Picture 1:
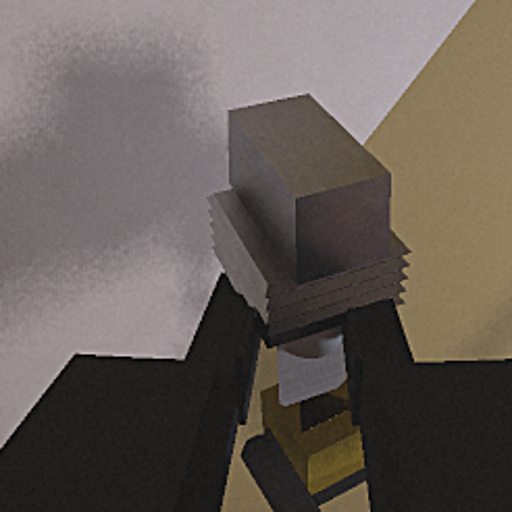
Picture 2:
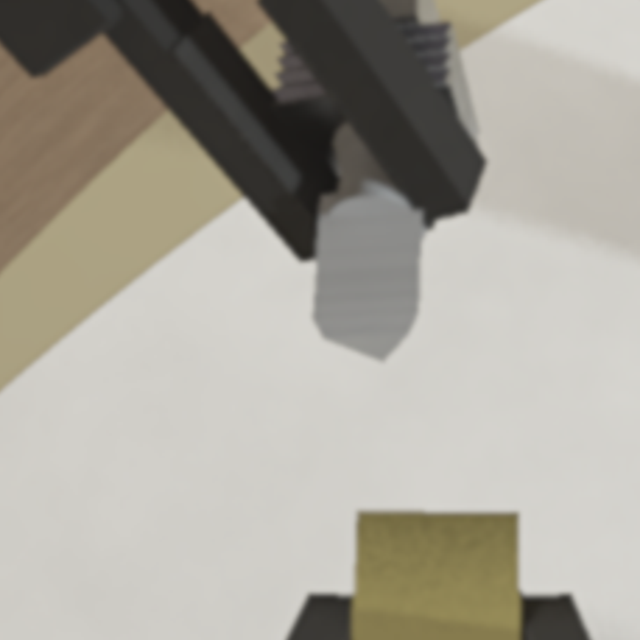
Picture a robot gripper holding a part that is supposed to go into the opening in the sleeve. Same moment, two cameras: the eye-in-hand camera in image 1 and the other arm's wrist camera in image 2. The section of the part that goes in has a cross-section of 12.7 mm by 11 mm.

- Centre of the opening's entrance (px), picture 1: (319, 405)
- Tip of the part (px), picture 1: (304, 385)
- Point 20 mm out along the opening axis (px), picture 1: (321, 343)
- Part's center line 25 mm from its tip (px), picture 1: (303, 284)
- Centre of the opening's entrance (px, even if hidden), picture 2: (441, 526)
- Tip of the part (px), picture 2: (371, 345)
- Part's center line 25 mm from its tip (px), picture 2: (381, 163)
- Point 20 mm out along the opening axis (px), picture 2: (444, 365)
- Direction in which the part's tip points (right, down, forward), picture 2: [-0.02, 0.98, -0.22]
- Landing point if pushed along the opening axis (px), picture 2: (365, 514)
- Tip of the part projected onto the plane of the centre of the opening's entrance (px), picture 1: (304, 446)

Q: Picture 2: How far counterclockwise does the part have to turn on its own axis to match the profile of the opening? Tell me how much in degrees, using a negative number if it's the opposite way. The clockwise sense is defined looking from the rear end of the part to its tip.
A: +7

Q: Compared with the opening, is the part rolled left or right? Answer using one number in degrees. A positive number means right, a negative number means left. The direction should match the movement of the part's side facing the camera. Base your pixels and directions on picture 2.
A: -7

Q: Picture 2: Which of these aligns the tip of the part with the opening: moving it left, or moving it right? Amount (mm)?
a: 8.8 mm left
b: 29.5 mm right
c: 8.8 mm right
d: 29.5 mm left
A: c

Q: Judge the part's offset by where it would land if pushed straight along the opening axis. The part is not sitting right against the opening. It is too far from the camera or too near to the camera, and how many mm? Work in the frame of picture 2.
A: Too near to the camera, by 6.5 mm.

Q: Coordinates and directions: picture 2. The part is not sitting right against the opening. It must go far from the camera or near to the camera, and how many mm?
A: Far from the camera, by 6.5 mm.
